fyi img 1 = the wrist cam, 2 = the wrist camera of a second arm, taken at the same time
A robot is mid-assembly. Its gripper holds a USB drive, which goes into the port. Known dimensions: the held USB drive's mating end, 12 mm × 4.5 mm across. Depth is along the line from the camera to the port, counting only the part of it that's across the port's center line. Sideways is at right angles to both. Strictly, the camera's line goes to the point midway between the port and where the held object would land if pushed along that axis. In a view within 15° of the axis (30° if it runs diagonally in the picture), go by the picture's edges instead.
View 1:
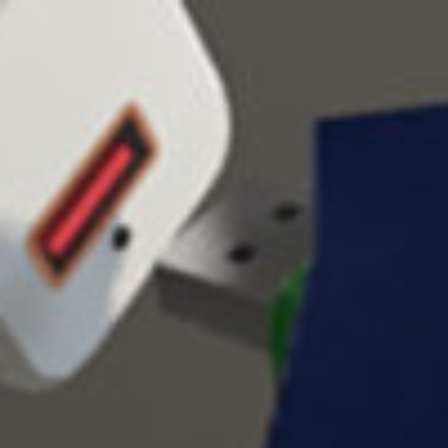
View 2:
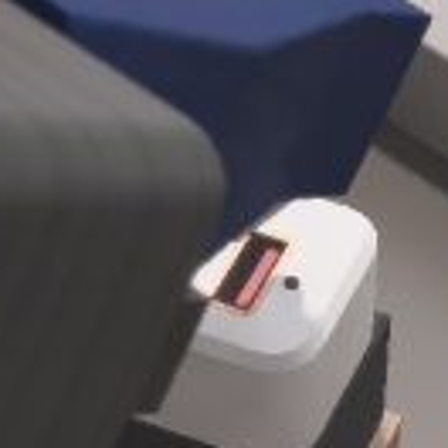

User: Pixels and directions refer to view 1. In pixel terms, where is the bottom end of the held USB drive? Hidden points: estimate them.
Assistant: (207, 238)
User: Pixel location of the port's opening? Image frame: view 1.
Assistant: (94, 193)
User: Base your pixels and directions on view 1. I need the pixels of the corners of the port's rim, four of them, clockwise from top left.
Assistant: (130, 110), (152, 152), (57, 280), (31, 239)
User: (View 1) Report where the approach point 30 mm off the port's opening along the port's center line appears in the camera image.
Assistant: (423, 308)
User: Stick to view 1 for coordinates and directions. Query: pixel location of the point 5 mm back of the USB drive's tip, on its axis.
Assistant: (261, 257)
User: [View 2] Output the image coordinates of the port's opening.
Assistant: (250, 270)
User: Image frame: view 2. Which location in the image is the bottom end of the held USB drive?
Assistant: (258, 209)
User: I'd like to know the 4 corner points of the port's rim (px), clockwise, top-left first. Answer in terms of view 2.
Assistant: (252, 230), (290, 242), (248, 312), (209, 299)
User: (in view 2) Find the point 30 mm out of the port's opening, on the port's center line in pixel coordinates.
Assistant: (250, 82)
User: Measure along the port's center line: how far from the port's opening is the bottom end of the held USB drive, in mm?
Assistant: 10.8 mm
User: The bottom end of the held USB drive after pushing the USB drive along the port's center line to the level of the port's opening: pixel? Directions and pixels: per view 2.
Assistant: (258, 272)
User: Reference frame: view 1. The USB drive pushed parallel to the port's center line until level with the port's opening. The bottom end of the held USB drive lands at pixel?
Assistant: (100, 201)
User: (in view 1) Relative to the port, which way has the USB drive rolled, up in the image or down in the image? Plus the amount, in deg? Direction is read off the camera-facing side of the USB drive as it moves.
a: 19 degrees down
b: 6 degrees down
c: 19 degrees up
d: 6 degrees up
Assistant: c
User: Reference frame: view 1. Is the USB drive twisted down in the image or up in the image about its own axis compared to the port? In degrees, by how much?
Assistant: 19 degrees up
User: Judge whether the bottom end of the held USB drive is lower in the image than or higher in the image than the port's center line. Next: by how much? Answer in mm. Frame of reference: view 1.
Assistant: 0.4 mm lower
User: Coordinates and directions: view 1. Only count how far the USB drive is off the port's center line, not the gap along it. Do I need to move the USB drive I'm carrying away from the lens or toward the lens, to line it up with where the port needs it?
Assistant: I need to move it toward the lens.
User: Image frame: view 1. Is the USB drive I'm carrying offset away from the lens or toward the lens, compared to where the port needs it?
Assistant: It's offset away from the lens.
